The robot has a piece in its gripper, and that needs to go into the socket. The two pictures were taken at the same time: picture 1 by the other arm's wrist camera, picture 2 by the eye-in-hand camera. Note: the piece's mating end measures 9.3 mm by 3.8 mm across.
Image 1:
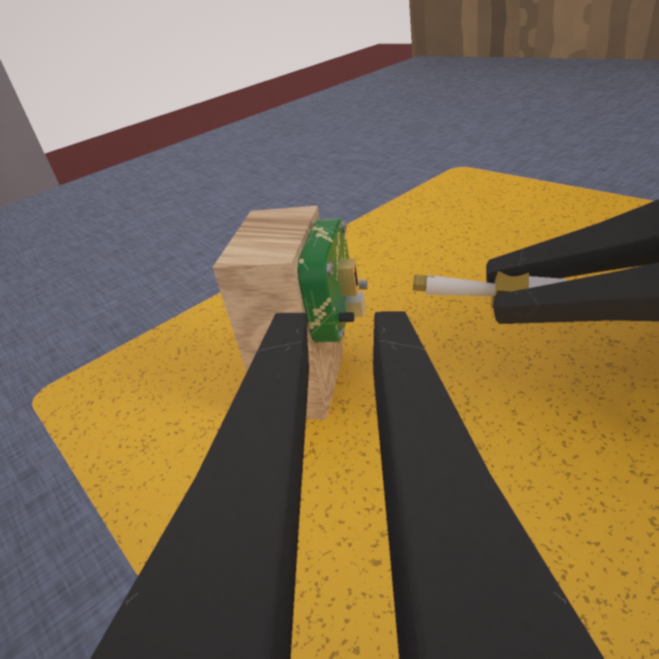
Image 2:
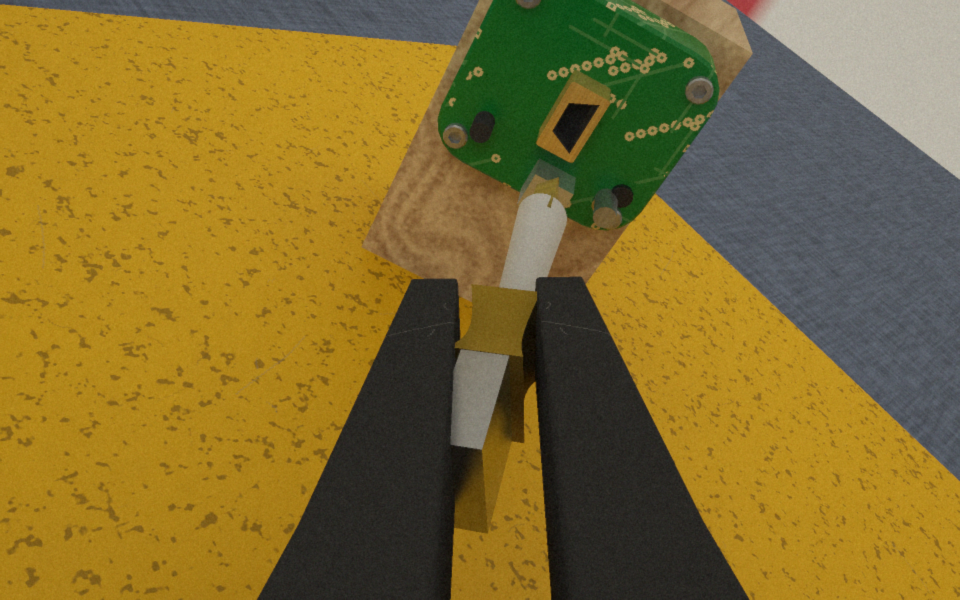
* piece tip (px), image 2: [547, 197]

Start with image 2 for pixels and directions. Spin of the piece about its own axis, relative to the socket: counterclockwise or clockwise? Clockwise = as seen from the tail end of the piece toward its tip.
counterclockwise
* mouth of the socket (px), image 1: [356, 277]
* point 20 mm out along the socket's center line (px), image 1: [400, 275]
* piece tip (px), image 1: [413, 283]

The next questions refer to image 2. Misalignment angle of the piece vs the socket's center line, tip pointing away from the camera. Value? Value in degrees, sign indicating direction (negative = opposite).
-7
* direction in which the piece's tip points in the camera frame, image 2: [0.23, -0.65, 0.73]
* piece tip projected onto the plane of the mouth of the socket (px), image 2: [559, 139]
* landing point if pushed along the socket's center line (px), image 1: [357, 286]
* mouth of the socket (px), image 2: [572, 123]

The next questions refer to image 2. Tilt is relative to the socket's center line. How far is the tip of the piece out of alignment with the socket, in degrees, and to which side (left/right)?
4 degrees, right

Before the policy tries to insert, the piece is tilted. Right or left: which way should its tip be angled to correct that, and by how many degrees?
Left, 4 degrees
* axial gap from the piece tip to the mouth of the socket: 25.2 mm
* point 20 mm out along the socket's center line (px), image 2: [565, 167]
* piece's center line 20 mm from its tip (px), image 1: [459, 287]
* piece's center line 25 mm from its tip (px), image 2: [520, 288]

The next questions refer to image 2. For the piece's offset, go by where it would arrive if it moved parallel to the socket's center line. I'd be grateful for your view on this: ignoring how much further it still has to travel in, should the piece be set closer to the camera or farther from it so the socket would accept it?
closer

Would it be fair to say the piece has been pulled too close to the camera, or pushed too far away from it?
pushed

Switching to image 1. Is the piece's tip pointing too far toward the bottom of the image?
No

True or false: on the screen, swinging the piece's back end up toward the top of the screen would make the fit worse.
False
